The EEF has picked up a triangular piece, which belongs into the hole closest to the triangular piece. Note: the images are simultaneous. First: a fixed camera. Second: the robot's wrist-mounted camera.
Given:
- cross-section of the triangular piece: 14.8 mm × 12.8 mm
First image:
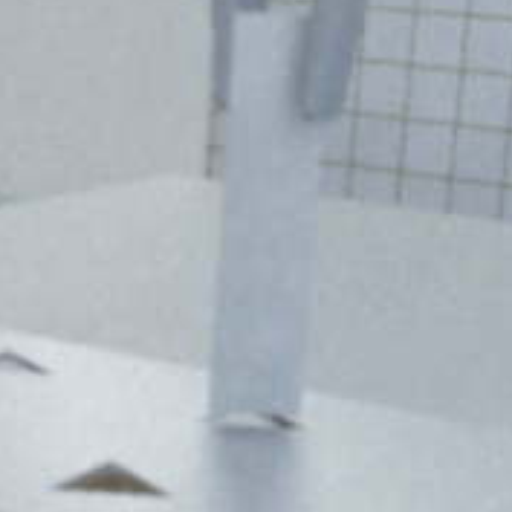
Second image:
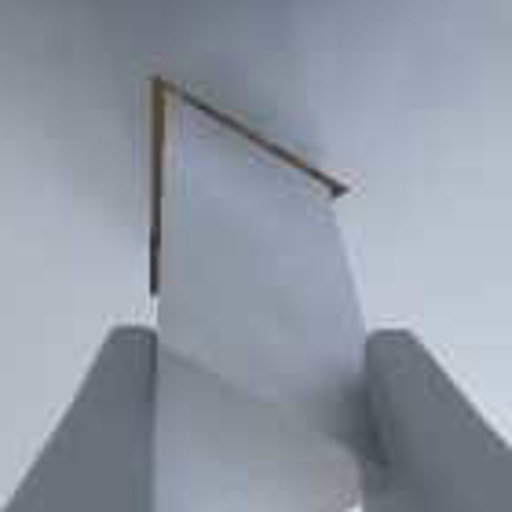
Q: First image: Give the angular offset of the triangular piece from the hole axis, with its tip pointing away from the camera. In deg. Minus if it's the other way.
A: 0
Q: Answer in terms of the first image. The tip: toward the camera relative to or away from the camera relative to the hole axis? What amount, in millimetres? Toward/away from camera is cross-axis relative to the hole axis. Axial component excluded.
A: Away, 1 mm
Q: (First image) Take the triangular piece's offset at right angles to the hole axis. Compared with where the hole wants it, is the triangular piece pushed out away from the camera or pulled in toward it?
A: Pushed out
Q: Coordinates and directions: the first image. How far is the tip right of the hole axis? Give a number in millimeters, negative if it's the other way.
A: 0
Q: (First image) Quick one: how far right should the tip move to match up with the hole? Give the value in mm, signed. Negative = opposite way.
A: 0
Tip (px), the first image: [251, 406]
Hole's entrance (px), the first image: [248, 416]
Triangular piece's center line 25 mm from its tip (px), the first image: [263, 255]
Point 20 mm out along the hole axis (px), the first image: [258, 295]
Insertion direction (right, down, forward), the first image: [-0.06, 0.98, 0.20]
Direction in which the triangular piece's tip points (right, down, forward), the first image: [-0.05, 0.98, 0.20]
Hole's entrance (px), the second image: [217, 188]
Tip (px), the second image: [218, 184]
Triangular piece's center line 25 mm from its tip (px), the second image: [224, 272]
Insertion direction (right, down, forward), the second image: [0.00, -0.33, 0.94]
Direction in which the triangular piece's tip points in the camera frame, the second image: [0.01, -0.33, 0.94]
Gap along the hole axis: 1 mm
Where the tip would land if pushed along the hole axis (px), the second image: [218, 180]
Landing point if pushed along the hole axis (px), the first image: [250, 415]
